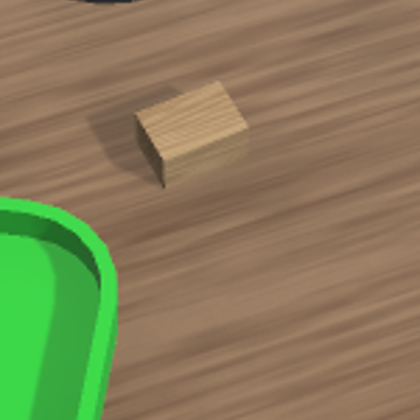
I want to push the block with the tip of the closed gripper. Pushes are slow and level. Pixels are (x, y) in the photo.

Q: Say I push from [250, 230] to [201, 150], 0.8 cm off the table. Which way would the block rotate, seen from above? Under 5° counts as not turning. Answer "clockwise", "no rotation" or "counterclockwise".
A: no rotation
